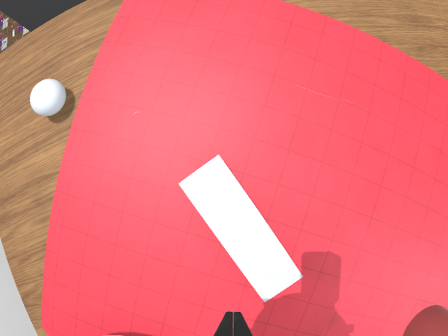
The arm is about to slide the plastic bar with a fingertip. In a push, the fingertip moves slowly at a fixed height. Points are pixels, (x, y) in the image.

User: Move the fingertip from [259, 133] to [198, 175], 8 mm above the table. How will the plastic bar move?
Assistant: It slides, and turns counterclockwise by about 20° (seen from above).
